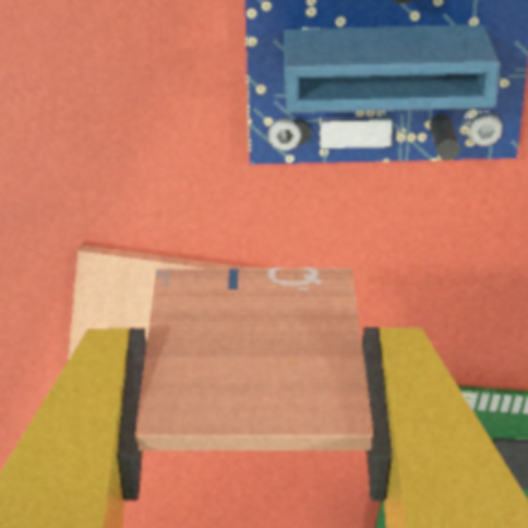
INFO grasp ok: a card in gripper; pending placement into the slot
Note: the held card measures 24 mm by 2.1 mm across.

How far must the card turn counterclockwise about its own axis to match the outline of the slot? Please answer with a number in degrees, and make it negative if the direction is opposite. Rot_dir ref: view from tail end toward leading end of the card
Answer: 1
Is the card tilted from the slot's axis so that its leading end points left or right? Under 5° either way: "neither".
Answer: neither
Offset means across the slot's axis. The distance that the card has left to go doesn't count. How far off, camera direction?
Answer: 10.0 mm too far from the camera.
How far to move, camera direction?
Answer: 10.0 mm toward the camera.
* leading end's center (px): (253, 274)
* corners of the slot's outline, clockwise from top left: (298, 79), (487, 74), (484, 97), (298, 102)
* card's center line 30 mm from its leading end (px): (254, 431)
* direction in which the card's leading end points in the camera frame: [0.01, -0.58, 0.82]
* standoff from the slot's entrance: 27.0 mm
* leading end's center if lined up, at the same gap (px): (414, 183)
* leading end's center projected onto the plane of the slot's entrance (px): (253, 171)
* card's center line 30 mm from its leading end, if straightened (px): (254, 431)
